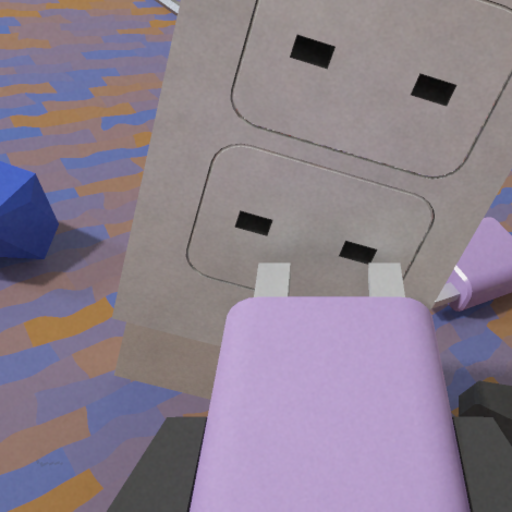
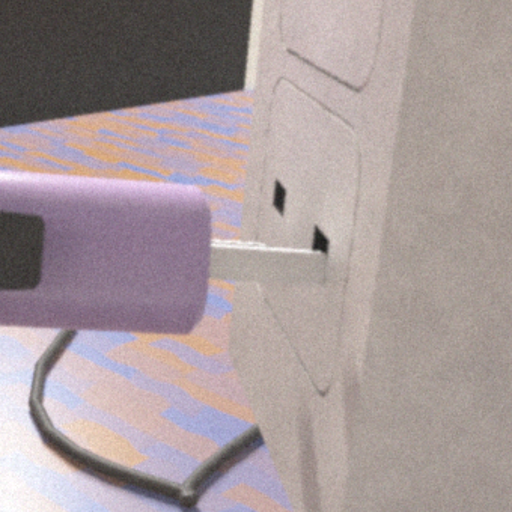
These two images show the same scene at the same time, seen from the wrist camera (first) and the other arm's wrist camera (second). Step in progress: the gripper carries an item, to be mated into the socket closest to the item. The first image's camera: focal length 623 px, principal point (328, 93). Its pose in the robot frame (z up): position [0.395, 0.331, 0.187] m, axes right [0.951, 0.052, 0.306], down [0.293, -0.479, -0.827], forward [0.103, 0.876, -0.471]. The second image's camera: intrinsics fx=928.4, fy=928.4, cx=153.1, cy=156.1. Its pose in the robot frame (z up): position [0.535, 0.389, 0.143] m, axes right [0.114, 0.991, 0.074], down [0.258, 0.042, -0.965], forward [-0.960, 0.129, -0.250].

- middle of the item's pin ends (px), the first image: (329, 268)
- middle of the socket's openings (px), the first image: (306, 238)
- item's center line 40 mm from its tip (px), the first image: (329, 461)
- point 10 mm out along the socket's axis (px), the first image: (301, 274)
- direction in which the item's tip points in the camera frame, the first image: [0.00, -0.45, 0.89]
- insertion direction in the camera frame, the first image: [0.05, -0.48, 0.88]
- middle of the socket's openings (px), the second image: (298, 220)
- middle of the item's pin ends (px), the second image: (289, 262)
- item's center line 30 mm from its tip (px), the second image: (72, 248)
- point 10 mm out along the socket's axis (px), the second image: (229, 218)
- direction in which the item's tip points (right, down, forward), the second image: [0.98, 0.08, 0.18]
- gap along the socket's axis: 2 mm
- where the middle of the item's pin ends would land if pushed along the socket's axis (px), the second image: (306, 262)
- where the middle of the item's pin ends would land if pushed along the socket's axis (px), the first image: (330, 260)

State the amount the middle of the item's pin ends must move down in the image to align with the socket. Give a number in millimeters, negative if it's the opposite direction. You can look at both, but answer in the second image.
-6

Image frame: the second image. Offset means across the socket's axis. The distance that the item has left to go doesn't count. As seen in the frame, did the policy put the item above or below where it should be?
Below

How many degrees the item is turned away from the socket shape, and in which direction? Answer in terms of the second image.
18° counterclockwise

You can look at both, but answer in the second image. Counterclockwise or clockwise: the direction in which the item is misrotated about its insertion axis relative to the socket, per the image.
counterclockwise

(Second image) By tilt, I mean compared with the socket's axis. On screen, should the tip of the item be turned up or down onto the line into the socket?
up

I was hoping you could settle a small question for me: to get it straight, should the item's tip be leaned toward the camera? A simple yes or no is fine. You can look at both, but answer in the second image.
Yes

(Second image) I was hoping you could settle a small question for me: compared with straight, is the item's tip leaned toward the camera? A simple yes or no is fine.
No

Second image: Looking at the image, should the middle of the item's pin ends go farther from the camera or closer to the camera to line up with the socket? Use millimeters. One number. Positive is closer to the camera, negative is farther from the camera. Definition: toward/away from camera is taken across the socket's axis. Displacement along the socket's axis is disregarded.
-5

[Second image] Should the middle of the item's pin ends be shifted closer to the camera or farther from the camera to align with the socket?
farther
